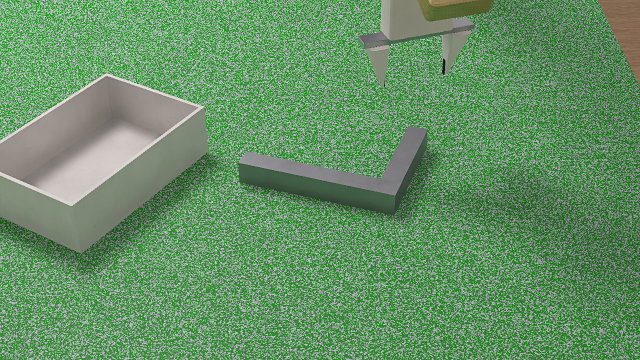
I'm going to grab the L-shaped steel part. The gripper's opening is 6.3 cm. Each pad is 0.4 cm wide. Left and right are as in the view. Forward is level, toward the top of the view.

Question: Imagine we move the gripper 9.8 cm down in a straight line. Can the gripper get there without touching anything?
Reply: No
